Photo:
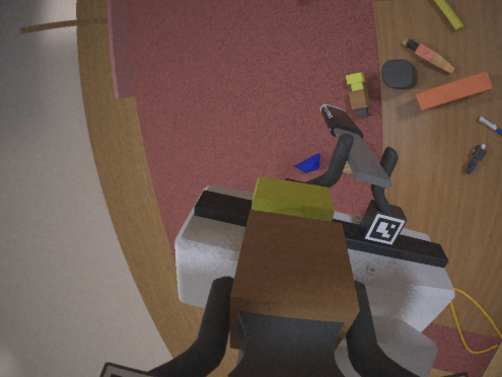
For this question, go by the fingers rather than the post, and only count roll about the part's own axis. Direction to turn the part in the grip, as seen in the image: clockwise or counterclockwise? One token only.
counterclockwise

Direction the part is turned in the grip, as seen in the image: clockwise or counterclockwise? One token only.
clockwise

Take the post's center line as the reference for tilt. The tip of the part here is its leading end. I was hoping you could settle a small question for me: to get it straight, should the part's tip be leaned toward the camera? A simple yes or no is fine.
No

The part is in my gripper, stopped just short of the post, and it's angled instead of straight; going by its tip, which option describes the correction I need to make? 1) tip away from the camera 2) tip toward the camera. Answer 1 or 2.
1

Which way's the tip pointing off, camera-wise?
Toward the camera.

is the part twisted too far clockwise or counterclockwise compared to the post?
counterclockwise

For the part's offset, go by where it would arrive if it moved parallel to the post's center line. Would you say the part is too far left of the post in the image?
Yes
